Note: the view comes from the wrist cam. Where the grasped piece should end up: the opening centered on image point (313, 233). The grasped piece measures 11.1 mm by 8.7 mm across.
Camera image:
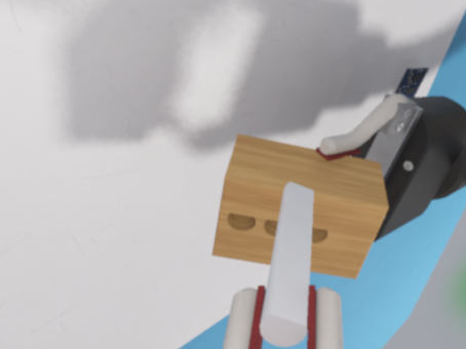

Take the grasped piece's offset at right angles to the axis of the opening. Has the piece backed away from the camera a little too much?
No
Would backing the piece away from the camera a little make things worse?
No
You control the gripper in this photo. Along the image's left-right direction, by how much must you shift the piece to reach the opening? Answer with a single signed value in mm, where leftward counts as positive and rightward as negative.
-6.6 mm
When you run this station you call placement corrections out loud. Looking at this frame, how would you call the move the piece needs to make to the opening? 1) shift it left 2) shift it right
2
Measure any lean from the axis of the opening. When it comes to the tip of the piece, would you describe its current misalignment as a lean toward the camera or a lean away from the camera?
Away
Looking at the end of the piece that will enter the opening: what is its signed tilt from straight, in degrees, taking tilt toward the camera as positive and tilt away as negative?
-10°
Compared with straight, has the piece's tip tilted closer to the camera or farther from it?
Farther from the camera.
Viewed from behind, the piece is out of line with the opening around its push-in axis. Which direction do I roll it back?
Counterclockwise
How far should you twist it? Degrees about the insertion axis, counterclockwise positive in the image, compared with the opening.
+10
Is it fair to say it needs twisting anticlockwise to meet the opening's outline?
Yes
